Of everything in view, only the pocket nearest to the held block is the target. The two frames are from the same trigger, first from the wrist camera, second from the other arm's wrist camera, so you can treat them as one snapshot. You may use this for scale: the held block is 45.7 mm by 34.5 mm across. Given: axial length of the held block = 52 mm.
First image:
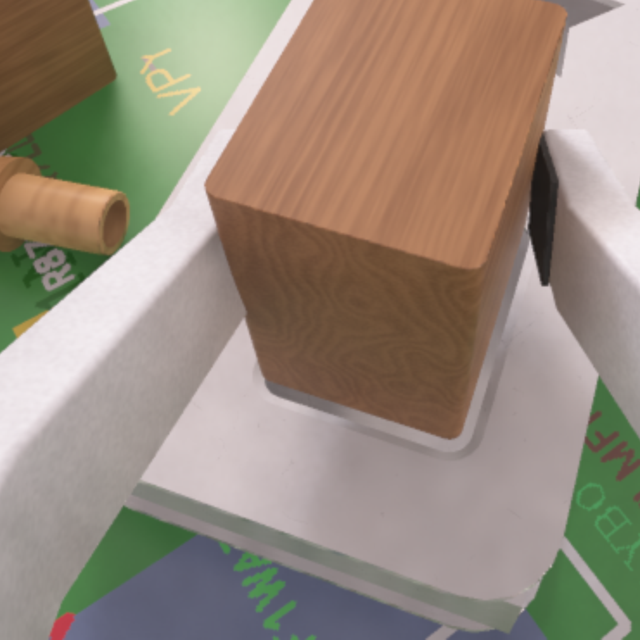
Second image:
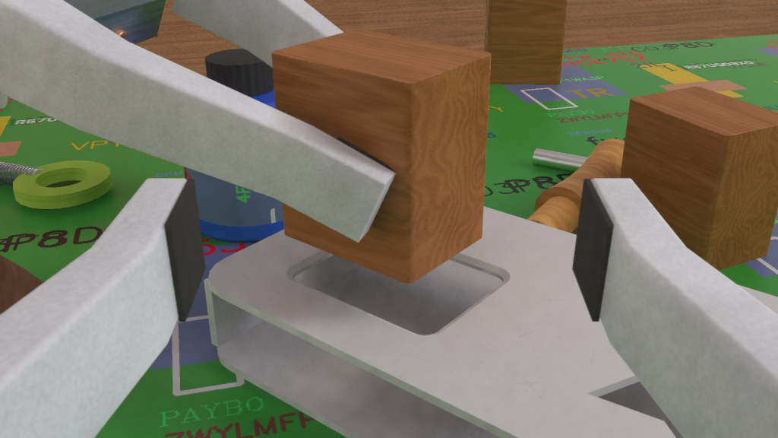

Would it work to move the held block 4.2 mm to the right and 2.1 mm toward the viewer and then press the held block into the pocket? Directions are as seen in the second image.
Yes. It's already straight, so go ahead.

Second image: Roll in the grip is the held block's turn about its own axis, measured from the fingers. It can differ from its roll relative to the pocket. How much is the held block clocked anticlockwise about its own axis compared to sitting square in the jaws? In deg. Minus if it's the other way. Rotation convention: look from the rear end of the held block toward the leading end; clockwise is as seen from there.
-19
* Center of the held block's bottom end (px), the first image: x=401, y=291
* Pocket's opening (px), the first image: x=404, y=299
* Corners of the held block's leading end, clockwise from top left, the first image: x=355, y=169, x=528, y=216, x=458, y=443, x=256, y=377
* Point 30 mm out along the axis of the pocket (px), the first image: x=404, y=208
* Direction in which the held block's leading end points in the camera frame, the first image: [0.00, 0.61, 0.79]
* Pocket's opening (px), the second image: x=397, y=273
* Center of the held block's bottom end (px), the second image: x=382, y=235
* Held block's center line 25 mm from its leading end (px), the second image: x=381, y=151
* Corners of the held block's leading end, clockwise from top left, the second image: x=281, y=233, x=361, y=194, x=485, y=236, x=409, y=285
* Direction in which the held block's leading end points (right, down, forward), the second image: [0.01, 0.90, 0.44]
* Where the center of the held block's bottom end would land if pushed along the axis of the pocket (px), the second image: x=383, y=270
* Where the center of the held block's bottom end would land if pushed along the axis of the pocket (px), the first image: x=401, y=321
